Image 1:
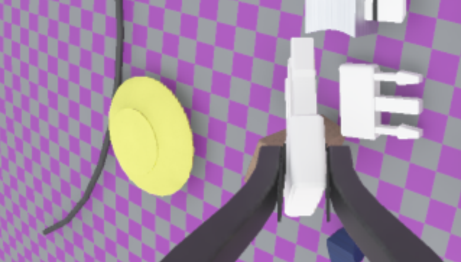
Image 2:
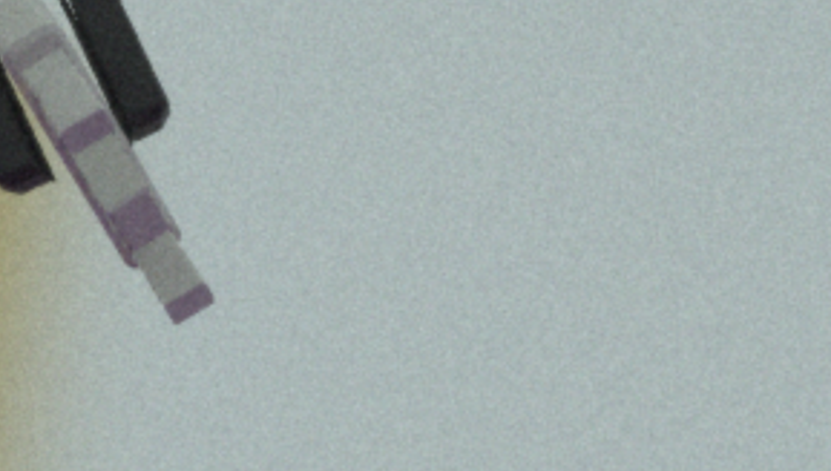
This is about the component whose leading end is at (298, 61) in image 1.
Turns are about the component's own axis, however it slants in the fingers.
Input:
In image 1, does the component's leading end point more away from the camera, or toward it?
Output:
away
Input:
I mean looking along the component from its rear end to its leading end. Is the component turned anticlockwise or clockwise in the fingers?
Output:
clockwise
